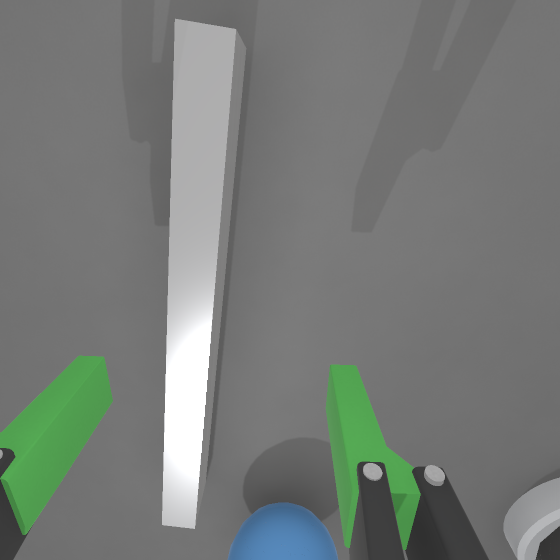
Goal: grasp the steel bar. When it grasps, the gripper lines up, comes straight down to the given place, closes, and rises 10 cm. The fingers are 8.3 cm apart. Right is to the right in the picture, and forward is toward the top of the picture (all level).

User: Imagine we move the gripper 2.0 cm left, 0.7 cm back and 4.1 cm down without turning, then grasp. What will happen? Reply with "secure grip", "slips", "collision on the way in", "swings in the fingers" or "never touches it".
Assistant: secure grip

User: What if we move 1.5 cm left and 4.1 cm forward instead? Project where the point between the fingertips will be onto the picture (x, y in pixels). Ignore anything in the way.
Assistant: (164, 283)

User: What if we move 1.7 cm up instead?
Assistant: (209, 416)

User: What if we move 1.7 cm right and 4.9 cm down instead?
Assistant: (268, 320)

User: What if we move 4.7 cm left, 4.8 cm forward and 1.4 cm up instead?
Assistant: (37, 279)
